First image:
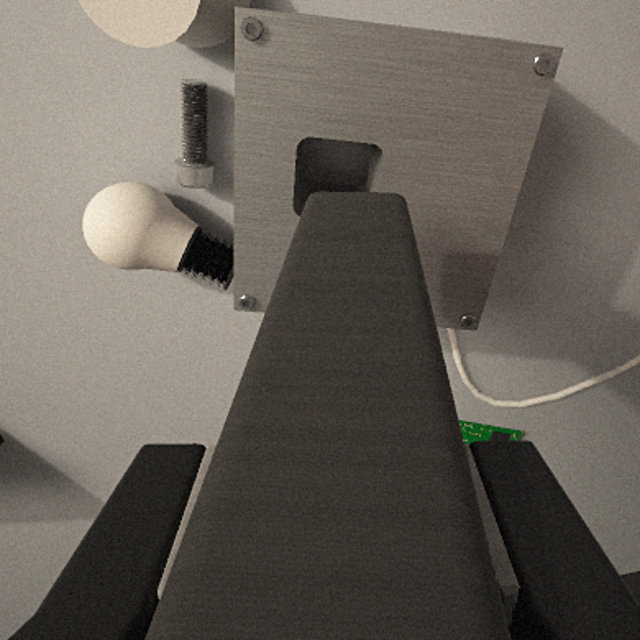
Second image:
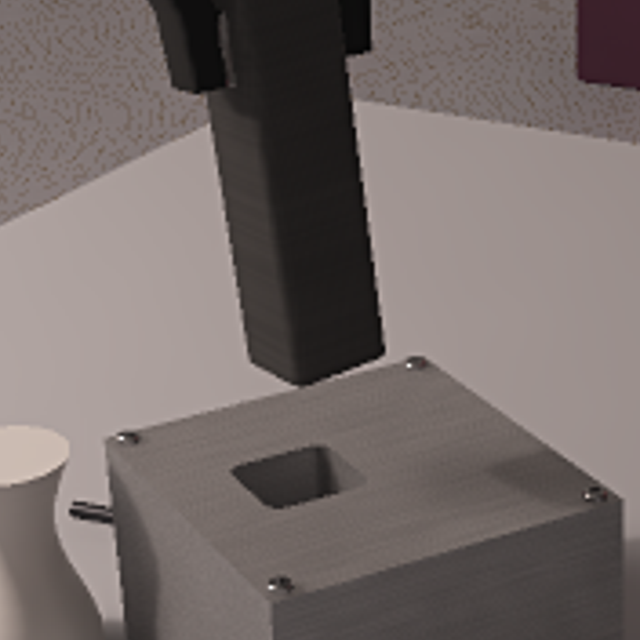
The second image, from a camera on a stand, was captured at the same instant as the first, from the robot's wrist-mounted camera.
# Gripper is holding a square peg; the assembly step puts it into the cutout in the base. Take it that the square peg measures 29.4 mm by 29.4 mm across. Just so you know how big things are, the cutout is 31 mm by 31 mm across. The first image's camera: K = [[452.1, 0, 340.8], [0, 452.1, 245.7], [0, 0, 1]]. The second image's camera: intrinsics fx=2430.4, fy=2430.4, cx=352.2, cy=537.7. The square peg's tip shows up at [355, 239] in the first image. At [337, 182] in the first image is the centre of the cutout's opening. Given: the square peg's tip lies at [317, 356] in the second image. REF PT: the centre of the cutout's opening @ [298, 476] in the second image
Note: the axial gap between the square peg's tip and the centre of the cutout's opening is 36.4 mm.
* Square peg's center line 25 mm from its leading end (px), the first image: [353, 280]
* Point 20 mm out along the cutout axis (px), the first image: [337, 202]
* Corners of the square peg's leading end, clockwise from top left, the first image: [305, 191], [408, 192], [402, 283], [308, 280]
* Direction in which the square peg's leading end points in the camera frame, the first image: [0.05, -0.42, 0.91]
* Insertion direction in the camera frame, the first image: [-0.01, -0.46, 0.89]
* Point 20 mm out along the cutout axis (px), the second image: [293, 410]
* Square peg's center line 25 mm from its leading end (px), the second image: [304, 270]
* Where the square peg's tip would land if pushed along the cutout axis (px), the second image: [325, 476]
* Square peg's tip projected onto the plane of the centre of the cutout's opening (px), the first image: [351, 195]

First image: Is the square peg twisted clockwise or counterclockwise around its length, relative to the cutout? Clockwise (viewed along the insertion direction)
Counterclockwise

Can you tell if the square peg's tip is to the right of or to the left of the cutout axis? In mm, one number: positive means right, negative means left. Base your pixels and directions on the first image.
5

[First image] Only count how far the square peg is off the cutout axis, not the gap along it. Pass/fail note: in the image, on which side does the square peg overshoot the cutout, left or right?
Right

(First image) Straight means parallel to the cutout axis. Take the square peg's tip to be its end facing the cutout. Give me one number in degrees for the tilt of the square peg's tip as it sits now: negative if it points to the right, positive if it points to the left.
-3°

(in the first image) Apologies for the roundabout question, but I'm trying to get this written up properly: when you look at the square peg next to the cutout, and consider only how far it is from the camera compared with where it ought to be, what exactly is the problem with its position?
It's too far from the camera

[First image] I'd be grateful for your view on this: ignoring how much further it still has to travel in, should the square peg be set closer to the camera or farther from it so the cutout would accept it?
closer

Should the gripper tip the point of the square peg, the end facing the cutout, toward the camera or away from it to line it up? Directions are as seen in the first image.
Toward the camera

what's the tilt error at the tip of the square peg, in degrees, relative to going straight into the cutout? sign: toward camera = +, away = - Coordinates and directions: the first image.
-2°
